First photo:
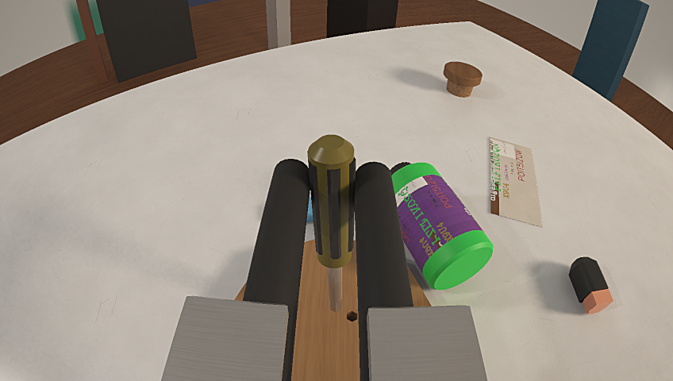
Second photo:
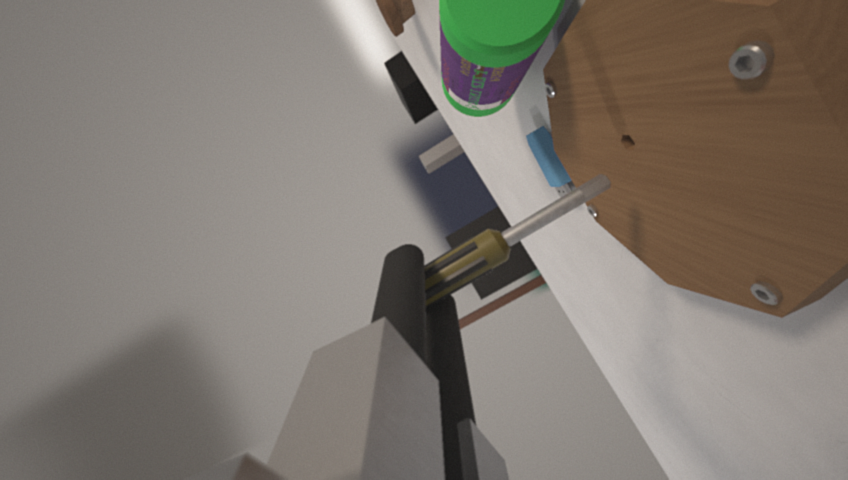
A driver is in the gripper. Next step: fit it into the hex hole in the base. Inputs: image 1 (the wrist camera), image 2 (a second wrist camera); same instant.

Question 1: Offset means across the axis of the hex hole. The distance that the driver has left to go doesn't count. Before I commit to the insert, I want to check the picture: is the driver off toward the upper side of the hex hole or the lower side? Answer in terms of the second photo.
It's off toward the lower side in the picture.
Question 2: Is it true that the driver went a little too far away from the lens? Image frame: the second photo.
Yes
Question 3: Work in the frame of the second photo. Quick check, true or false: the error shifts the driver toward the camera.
False
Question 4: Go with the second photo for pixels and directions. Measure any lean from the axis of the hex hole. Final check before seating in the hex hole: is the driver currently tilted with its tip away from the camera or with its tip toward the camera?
It is tilted with its tip 4° toward the camera.
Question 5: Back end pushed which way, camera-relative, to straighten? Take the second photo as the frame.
Toward the camera.
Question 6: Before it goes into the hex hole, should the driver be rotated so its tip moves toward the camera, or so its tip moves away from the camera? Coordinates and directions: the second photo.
It should be rotated so its tip moves away from the camera.
